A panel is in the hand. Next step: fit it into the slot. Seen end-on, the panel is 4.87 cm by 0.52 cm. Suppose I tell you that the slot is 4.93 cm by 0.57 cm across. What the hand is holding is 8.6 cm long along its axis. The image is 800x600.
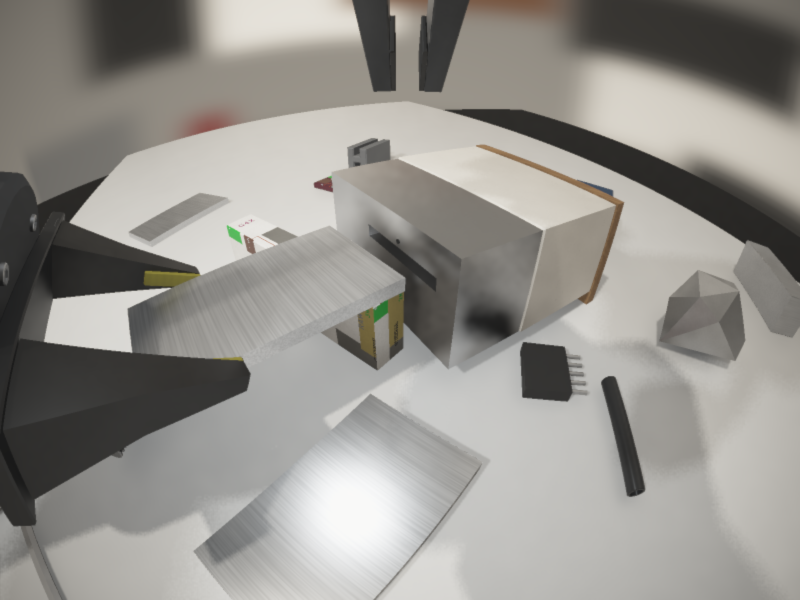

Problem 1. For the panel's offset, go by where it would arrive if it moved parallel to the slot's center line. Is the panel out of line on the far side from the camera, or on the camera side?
On the camera side, 3 mm.

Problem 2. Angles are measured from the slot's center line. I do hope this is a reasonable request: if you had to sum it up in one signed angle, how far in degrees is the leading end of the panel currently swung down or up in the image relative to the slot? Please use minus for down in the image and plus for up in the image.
+3.9°

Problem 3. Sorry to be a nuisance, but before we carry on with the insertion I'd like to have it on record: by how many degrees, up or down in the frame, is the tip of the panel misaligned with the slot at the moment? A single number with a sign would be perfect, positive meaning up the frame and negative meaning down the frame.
+3.9°

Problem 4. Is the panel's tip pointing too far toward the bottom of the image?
No

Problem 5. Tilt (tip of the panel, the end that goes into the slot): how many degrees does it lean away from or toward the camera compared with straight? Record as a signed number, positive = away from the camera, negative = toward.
5.4°

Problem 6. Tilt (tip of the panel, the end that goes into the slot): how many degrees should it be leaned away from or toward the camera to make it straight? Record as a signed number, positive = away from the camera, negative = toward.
-5.4°

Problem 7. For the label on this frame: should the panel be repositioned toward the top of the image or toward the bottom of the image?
Bottom

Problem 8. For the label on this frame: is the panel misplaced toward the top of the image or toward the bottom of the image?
Top

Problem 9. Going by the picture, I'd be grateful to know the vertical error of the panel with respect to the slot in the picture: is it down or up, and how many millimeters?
Up, 4 mm
